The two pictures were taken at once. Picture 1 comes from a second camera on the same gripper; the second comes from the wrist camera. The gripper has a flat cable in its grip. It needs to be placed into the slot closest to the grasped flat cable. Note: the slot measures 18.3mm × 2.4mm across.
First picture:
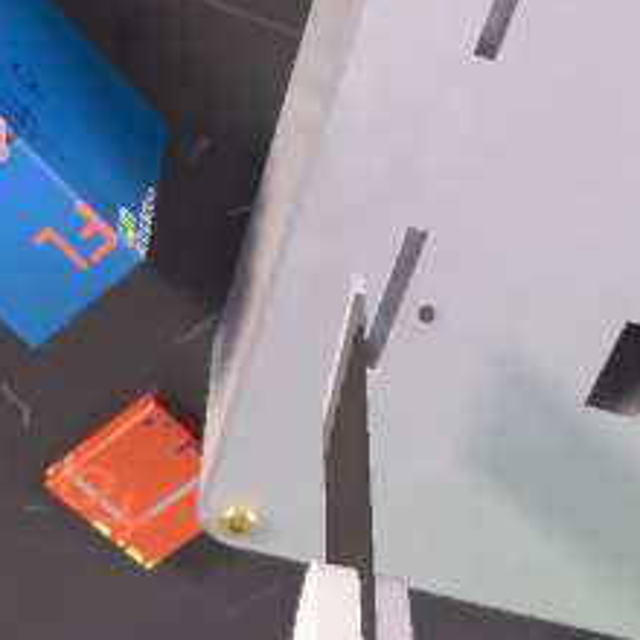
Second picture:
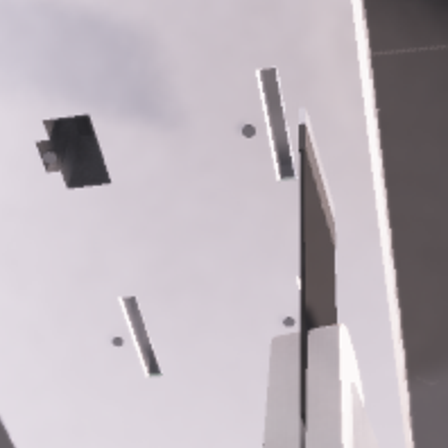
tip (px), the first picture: (342, 343)
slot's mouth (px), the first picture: (391, 303)
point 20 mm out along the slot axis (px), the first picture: (398, 402)
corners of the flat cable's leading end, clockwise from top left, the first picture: (354, 273), (364, 274), (331, 409), (322, 407)
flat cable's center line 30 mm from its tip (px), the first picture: (346, 515)
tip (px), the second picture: (317, 160)
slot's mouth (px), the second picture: (277, 126)
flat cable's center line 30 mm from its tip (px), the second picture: (319, 297)
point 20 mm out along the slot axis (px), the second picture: (275, 206)
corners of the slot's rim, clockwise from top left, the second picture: (258, 71), (275, 68), (295, 177), (279, 179)
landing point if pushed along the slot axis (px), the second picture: (316, 119)
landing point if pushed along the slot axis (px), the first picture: (341, 292)
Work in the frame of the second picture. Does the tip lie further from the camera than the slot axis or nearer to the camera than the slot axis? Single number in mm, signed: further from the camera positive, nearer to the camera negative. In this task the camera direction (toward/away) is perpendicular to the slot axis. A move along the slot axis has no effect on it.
-1
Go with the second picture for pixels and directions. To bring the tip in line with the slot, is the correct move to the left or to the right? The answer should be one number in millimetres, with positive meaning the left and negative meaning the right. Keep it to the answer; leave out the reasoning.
+6
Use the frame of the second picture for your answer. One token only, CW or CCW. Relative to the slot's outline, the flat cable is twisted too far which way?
CCW
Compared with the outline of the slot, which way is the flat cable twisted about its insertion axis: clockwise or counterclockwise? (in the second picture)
It's twisted counterclockwise.
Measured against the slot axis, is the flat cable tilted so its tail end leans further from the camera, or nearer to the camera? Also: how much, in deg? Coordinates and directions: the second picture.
0°
